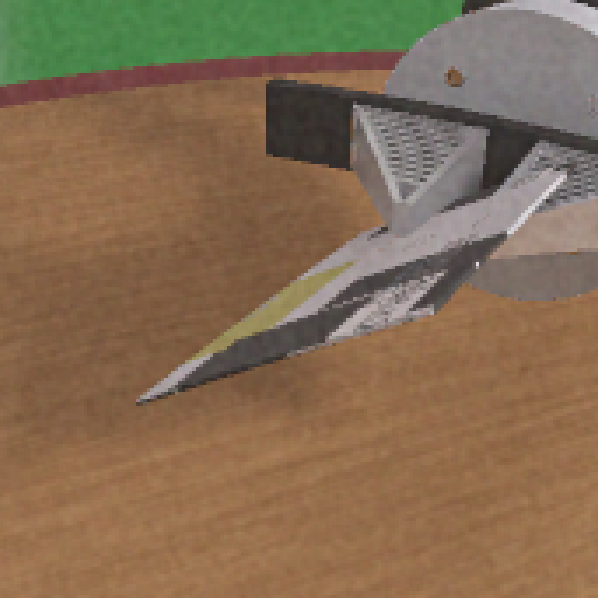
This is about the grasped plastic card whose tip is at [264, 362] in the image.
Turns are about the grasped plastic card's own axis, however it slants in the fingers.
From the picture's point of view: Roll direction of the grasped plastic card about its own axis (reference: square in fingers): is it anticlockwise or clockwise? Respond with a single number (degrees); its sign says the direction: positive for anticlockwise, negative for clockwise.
31
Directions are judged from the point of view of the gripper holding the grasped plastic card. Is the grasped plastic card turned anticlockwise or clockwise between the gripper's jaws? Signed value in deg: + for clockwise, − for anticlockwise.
31
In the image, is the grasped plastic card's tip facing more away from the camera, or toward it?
toward
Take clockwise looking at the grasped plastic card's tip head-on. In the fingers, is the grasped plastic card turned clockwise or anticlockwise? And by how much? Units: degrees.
31° anticlockwise
